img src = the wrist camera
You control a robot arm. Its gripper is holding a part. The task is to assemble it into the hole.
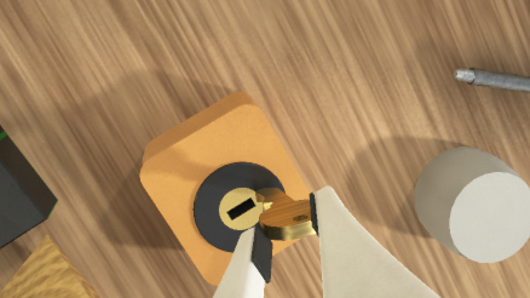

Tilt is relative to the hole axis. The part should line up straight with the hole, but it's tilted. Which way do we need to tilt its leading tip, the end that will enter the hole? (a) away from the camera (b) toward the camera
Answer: b
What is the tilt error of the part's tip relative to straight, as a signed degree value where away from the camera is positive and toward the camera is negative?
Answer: +2°
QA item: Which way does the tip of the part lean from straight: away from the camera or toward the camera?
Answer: The tip leans 2° away from the camera.
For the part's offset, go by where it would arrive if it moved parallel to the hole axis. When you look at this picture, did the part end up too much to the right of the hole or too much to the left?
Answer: right
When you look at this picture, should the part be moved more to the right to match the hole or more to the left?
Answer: left
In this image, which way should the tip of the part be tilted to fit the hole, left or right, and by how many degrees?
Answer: Right, 10 degrees
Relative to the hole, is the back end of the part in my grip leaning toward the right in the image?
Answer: Yes
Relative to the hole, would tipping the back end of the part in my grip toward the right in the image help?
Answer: No
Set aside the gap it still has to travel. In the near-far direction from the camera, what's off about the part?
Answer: It's too near the camera.
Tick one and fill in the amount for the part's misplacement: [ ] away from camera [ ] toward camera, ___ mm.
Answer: Toward camera, 3.3 mm
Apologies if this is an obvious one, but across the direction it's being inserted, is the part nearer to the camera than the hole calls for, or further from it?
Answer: nearer
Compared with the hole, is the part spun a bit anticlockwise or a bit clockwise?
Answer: clockwise
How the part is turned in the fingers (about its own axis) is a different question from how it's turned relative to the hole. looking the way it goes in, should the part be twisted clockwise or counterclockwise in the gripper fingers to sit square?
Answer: counterclockwise
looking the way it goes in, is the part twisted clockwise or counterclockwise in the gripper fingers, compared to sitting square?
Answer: clockwise
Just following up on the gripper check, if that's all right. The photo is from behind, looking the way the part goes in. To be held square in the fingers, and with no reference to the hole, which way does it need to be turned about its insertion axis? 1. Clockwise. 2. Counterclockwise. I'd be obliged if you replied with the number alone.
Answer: 2
